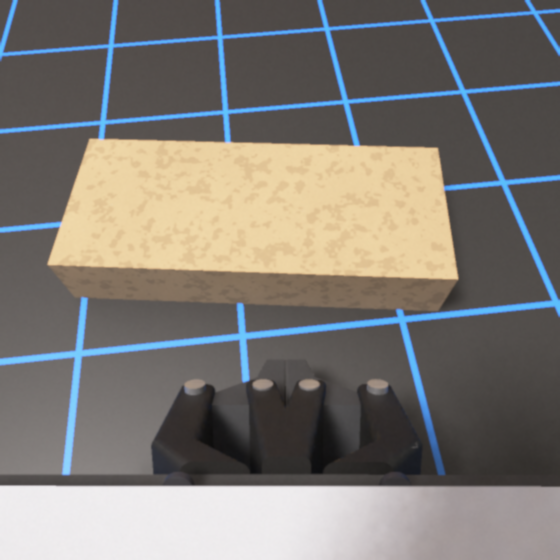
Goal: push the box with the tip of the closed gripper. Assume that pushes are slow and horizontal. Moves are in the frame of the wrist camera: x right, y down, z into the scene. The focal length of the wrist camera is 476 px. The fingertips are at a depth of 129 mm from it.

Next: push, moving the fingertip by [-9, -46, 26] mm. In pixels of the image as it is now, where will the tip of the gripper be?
[258, 234]

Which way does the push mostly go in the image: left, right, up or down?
up

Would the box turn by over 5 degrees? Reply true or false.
false

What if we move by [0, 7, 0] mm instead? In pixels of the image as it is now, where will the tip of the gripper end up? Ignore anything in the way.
[286, 421]

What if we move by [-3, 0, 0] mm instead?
[275, 394]
